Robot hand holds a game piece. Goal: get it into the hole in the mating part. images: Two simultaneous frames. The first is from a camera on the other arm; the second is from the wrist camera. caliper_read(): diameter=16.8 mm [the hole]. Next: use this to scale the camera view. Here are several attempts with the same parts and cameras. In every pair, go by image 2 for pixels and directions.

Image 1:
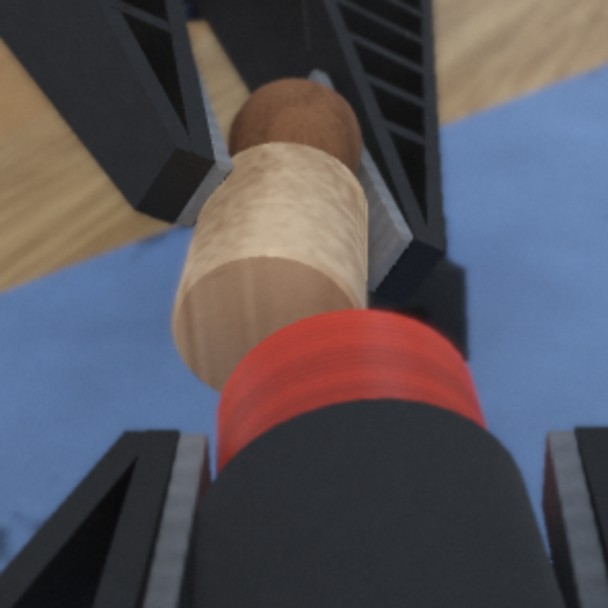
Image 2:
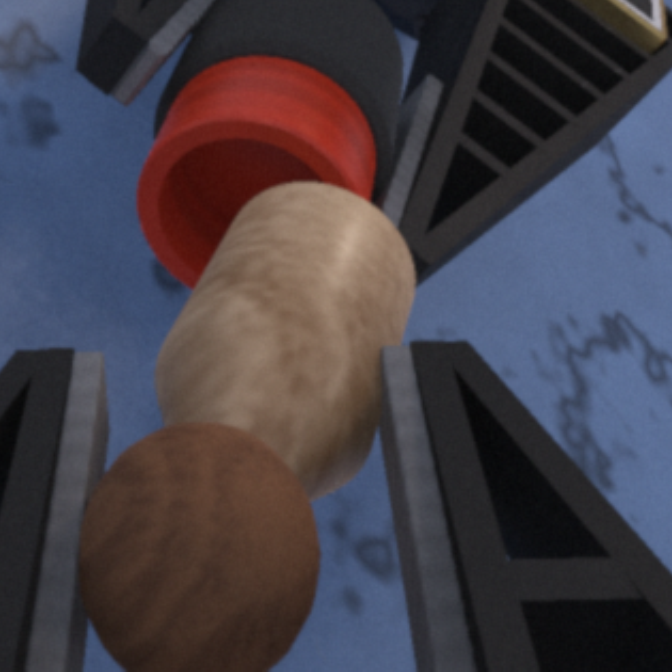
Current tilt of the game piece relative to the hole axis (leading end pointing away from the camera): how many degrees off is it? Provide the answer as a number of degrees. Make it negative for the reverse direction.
3
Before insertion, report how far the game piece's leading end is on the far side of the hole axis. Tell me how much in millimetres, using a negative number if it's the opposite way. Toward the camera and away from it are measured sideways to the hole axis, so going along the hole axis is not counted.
-1.7
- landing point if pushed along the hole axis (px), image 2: x=328, y=226

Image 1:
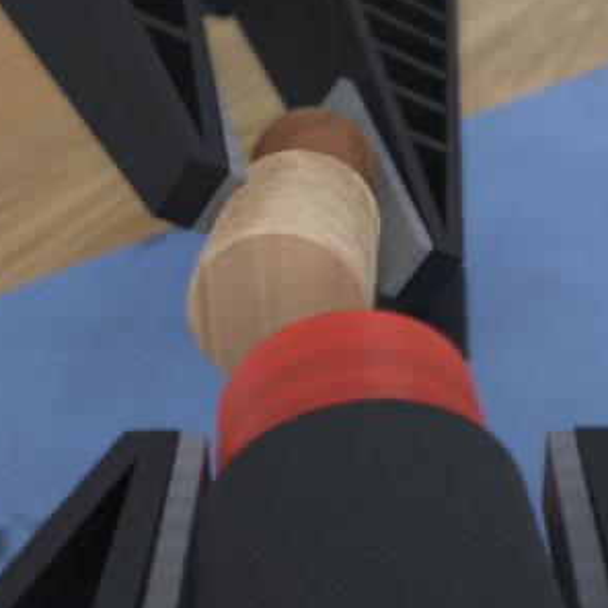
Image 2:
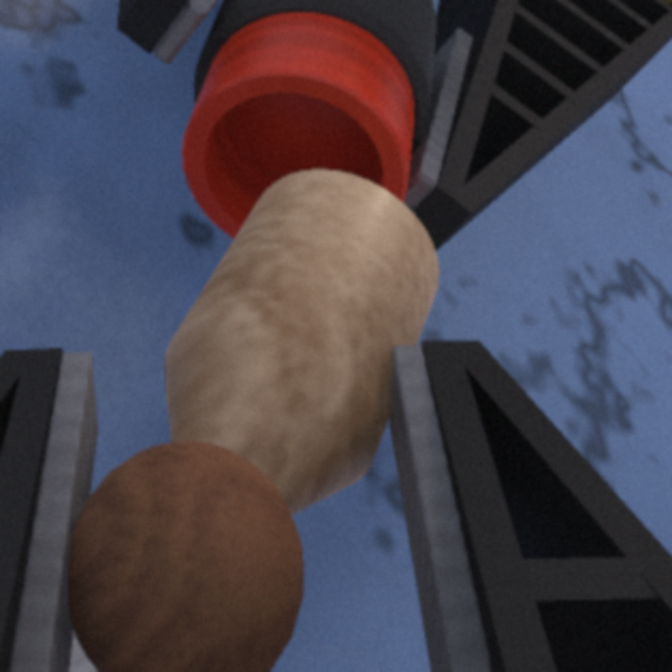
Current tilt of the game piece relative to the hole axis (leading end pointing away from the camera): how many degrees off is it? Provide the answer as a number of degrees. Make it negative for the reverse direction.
-3
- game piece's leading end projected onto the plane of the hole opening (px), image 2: x=355, y=179
